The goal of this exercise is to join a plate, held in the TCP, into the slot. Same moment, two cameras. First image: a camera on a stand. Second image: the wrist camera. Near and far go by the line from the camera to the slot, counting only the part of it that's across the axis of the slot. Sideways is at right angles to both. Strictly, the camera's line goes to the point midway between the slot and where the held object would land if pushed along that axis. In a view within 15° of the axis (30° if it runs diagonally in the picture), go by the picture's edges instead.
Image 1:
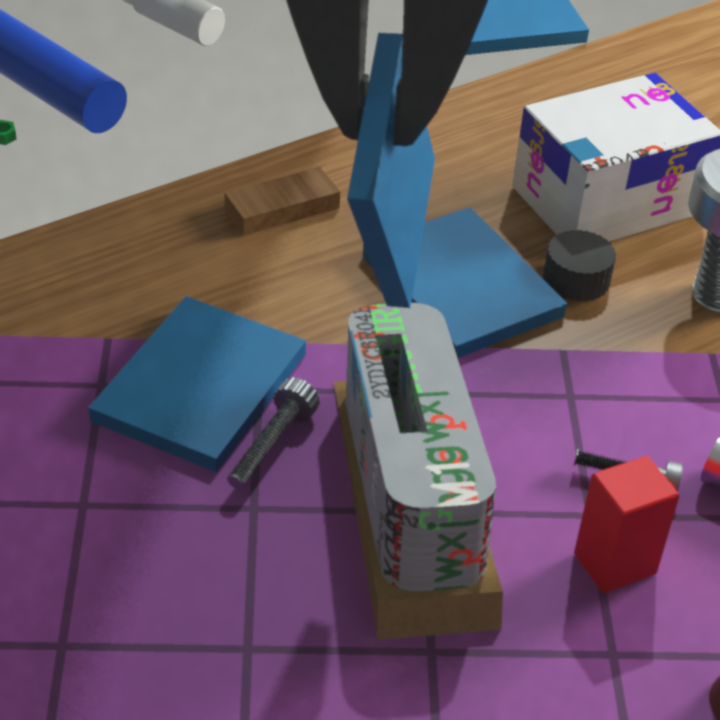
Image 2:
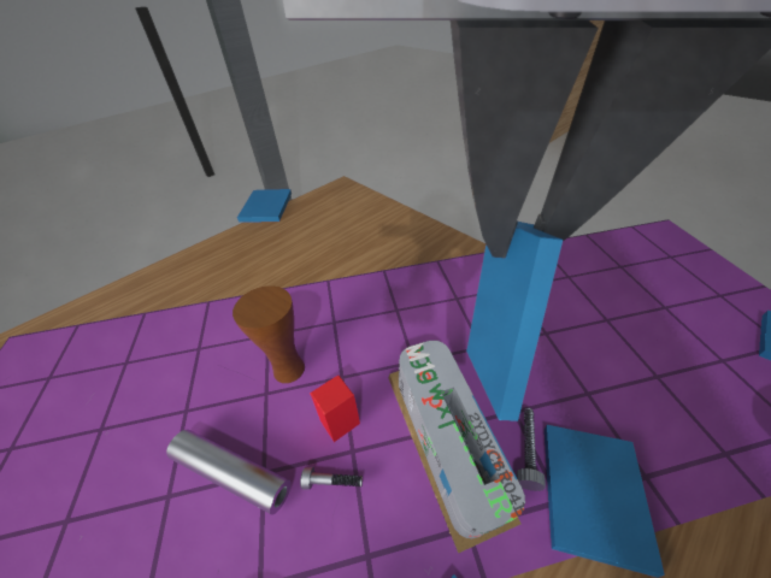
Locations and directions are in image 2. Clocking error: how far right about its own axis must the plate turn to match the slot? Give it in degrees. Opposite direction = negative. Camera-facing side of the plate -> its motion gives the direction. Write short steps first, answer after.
Across its leading end, its midline runs from (480, 380) to (496, 381)
Matched to the slot, that would run from (481, 382) to (494, 380)
So it's rolled about 20° left
Answer: 20
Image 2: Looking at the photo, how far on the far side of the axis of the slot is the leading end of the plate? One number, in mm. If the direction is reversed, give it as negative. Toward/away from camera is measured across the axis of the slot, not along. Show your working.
Image 2: leading end at (488, 381), slot at (468, 431)
Image 1: leading end at (411, 231), slot at (400, 381)
Let g be the gap along the axis, d the offset away from image 2's camera, and s the offset to the right in image 2
s ≈ -1.8 mm
In image 2 it looks 21.0 mm out along the axis: 0.36 g + 0.93 d + 0.01 s = 21.0
In image 1 it looks 42.4 mm out along the axis: 0.79 g - 0.46 d + 0.4 s = 42.4
Solving: g = 55.3 mm, d = 1.2 mm
Answer: 1.2
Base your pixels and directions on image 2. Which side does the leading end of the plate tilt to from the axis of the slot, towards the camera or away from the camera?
towards
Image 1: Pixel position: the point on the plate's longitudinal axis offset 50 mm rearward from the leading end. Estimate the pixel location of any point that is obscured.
(383, 140)
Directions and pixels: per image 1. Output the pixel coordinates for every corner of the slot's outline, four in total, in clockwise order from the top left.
(375, 334), (401, 333), (428, 431), (399, 433)
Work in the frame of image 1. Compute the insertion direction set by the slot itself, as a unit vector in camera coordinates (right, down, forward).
[-0.03, 0.80, 0.60]
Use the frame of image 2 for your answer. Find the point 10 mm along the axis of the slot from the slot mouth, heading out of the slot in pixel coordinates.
(471, 425)
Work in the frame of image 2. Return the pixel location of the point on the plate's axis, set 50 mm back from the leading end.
(513, 260)
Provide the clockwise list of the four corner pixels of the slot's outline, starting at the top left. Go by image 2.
(440, 391), (454, 386), (499, 478), (484, 485)
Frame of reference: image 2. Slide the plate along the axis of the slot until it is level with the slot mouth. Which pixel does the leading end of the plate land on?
(465, 427)
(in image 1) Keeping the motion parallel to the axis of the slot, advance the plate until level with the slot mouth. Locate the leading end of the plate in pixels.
(401, 386)
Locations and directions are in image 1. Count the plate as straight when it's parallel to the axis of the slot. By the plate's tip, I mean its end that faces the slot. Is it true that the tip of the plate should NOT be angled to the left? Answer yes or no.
no
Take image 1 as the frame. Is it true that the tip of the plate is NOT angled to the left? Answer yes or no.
yes
